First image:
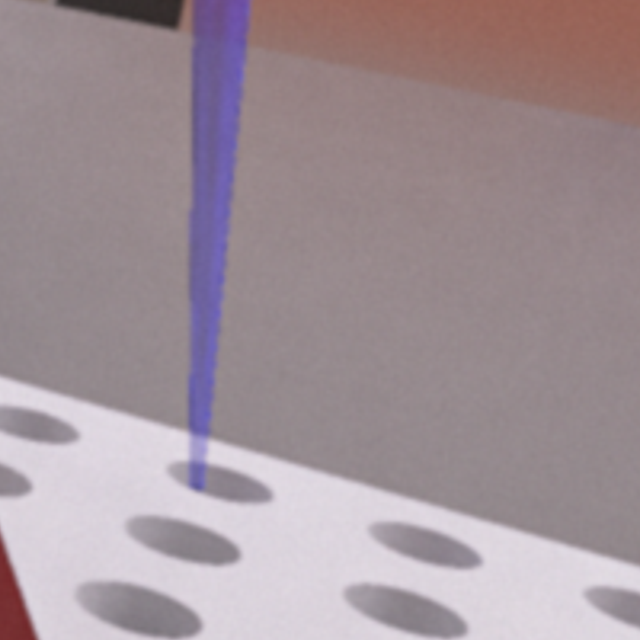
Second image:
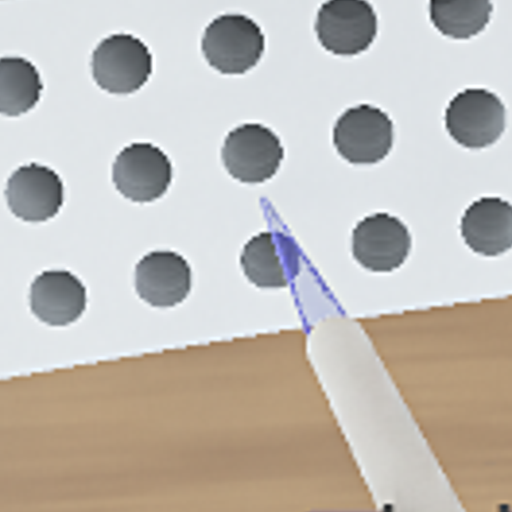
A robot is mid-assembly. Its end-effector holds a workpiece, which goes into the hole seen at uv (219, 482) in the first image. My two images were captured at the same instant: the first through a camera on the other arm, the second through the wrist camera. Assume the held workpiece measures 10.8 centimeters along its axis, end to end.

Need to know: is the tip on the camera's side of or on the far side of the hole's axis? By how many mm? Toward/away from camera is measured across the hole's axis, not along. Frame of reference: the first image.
9.0 mm to the camera's side
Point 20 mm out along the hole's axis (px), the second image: (263, 298)
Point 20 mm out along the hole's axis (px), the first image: (275, 238)
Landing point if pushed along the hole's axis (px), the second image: (264, 197)
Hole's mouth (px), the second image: (271, 260)
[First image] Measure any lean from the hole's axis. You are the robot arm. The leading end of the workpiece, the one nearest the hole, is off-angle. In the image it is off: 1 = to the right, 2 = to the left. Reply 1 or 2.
1
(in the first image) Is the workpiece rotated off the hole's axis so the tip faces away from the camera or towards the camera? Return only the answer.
Towards
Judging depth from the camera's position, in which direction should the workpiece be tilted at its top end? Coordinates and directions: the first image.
Toward the camera's position
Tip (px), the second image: (263, 199)
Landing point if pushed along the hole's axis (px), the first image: (190, 512)
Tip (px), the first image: (196, 489)
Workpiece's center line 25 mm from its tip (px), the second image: (292, 258)
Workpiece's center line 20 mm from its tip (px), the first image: (210, 220)
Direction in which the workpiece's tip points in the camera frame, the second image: [-0.25, -0.50, 0.83]
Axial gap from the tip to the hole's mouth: 1.8 mm
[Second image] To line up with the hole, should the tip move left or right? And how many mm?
0.7 mm right
